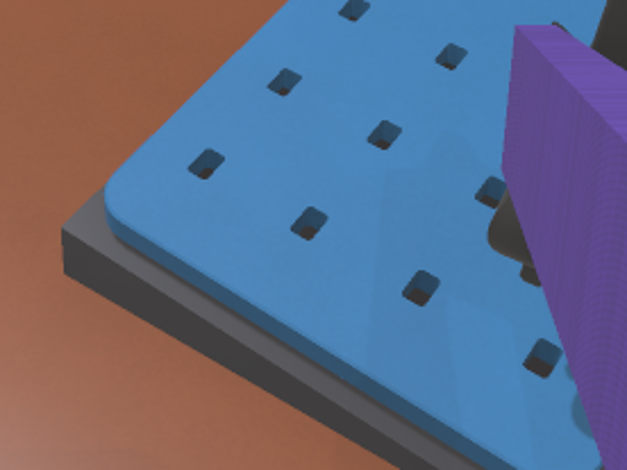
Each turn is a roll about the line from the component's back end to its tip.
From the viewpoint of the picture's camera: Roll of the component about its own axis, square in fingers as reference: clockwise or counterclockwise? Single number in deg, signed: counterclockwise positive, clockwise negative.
-29.3
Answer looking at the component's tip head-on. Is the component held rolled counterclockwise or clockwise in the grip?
Counterclockwise
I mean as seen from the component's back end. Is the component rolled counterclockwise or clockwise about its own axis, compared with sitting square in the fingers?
Clockwise
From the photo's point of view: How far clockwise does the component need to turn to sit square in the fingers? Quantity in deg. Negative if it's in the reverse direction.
-29.3
